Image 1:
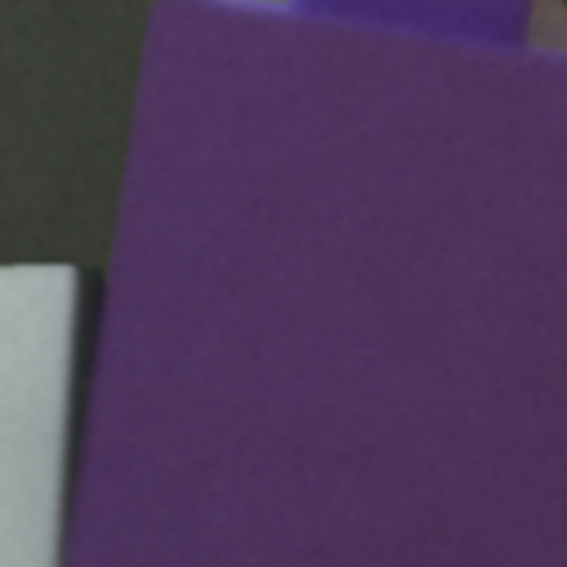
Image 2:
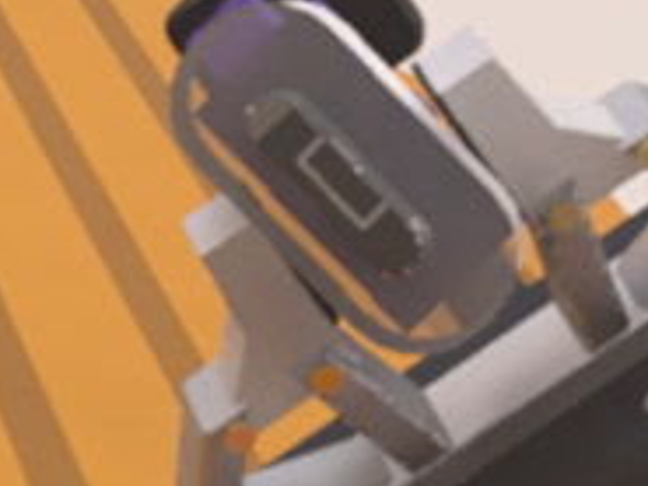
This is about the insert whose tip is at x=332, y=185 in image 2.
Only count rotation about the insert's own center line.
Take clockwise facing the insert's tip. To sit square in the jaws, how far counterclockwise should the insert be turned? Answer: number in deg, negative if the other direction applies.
-9.7
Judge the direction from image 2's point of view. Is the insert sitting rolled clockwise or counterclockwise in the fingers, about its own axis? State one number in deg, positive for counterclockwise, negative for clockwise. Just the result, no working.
9.7
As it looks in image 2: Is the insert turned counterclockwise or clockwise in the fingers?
Counterclockwise
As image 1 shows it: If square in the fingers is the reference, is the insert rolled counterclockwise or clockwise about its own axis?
Clockwise
